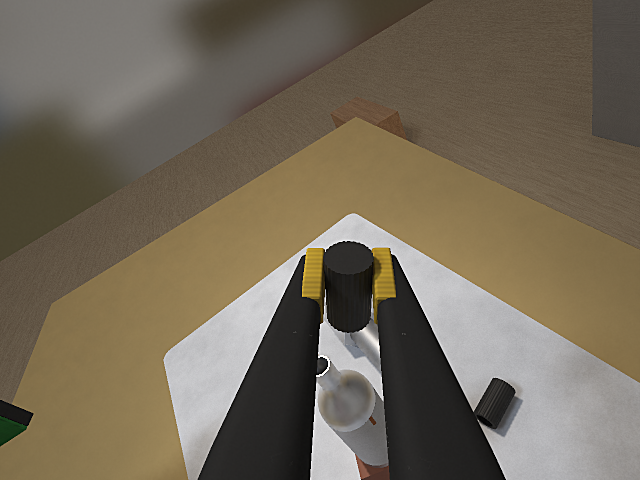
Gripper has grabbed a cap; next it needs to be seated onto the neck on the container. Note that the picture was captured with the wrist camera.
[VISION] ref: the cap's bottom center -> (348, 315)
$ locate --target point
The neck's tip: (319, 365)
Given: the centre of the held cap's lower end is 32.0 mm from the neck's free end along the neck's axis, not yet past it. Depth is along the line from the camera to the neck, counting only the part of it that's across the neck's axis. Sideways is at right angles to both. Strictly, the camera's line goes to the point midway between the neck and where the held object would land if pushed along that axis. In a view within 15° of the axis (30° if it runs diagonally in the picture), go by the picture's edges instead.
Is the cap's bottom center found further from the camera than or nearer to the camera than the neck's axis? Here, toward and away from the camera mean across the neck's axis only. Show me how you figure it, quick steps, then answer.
Bottom at (348, 315), neck at (319, 365)
Gap along the axis ≈ 32.0 mm
Pushed straight on, it lands at (377, 361)
Its miss has a component of 32.4 px nearer to the camera
Scale that way ≈ 1.98 px/mm
Offset = 32.4 / 1.98 = 16.4 mm
=> Nearer
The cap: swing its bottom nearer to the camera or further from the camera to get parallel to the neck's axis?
Nearer
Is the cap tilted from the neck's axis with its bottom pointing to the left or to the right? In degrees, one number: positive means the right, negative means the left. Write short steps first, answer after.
Bottom at (348, 315)
20 mm back along its center line: (348, 275)
If it were straight, that would be at (326, 278)
The difference has a component of 19.6 px to the right
At about 3.06 px/mm, that's 19.6 / 3.06 = 6.4 mm
Its tail end leans asin(6.4 / 20) = 19° that way, so its bottom points to the left
=> -19
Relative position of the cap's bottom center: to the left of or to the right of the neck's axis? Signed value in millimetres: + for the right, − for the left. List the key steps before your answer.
Bottom at (348, 315), neck at (319, 365)
Gap along the axis ≈ 32.0 mm
Pushed straight on, it lands at (377, 361)
Its miss has a component of 49.9 px to the right
Scale that way ≈ 2.4 px/mm
Offset = 49.9 / 2.4 = 20.8 mm
=> 20.8
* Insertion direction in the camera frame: [0.41, 0.71, 0.57]
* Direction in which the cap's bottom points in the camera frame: [0.05, 0.77, 0.63]
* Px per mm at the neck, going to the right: 2.3
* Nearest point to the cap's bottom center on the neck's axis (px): (285, 323)
